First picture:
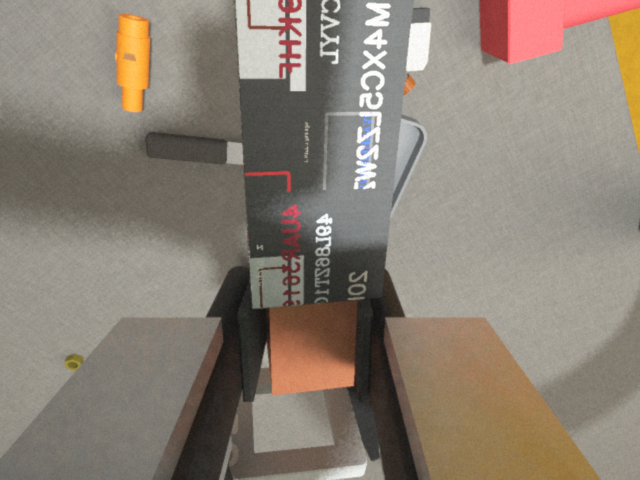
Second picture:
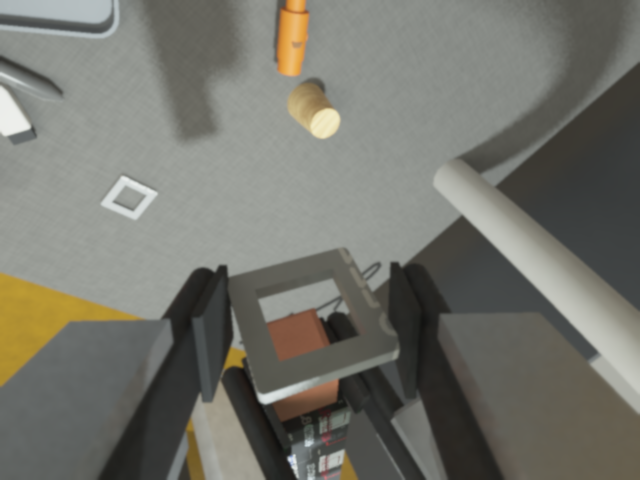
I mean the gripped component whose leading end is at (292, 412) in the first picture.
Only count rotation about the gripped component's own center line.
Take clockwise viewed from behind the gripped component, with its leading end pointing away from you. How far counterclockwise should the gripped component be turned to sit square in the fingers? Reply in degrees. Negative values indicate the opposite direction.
-20

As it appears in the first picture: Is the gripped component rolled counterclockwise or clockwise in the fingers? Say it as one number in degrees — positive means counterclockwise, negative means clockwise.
-20

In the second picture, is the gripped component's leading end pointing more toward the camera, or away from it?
Away
